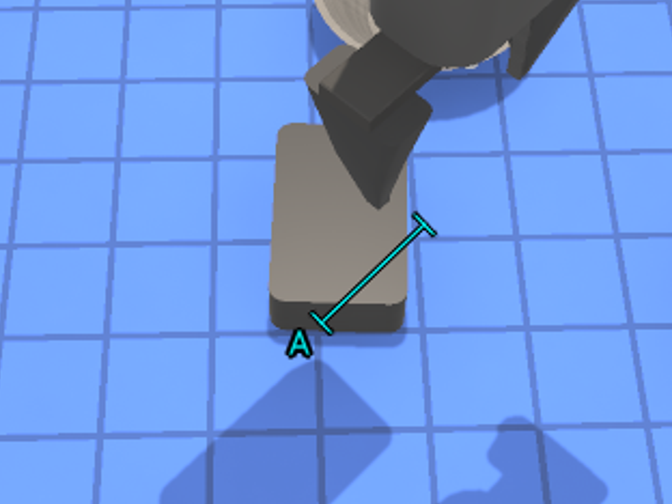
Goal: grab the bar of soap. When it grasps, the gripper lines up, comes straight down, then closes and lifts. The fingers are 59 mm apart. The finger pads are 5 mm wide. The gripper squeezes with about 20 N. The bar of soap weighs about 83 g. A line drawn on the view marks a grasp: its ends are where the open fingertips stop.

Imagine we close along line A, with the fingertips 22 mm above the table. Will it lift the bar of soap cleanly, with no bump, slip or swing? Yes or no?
No
